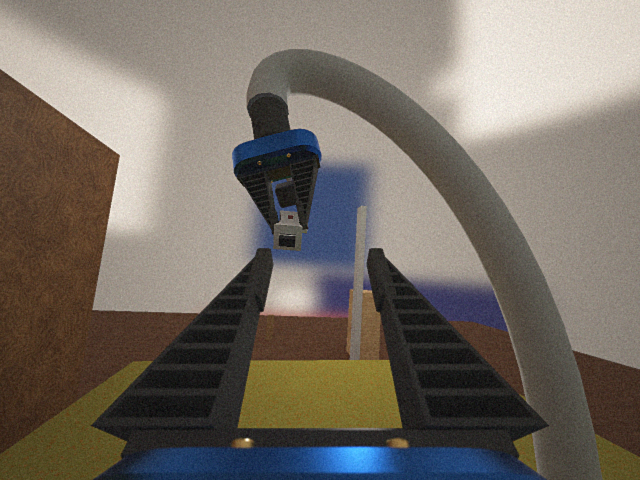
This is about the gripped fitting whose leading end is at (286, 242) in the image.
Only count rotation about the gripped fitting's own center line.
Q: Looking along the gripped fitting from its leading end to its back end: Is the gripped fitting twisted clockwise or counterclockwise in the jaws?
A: clockwise
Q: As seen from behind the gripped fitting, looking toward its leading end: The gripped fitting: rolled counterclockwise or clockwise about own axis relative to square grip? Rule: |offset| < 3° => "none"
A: counterclockwise
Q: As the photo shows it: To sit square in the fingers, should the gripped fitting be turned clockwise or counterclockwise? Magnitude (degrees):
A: counterclockwise, 20°
